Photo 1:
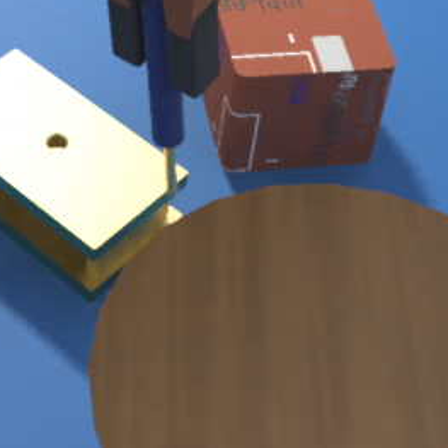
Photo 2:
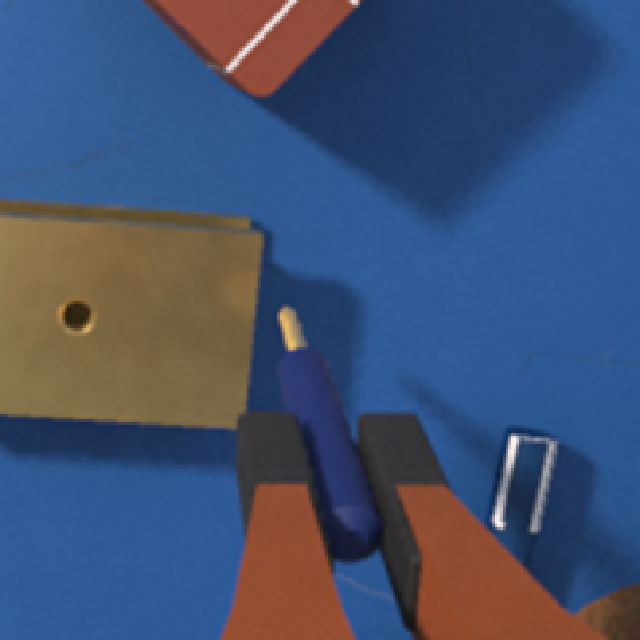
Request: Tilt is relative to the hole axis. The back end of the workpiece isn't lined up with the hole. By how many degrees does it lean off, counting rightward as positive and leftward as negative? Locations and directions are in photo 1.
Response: -7°
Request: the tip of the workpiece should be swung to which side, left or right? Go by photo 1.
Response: left
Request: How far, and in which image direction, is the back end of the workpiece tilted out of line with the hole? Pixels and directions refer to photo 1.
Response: 7° to the left
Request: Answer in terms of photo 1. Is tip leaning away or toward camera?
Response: away
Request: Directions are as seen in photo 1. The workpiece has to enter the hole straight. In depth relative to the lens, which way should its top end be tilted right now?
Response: Away from the lens
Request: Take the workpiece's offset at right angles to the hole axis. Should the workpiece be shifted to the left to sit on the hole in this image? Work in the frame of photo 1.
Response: Yes
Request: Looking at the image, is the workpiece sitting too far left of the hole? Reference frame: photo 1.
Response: No
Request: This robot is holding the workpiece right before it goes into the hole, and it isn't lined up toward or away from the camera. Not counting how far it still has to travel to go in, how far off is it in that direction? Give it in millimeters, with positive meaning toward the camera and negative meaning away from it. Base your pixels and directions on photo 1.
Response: +18 mm
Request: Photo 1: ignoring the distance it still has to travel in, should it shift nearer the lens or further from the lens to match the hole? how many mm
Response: further from the lens, 18 mm
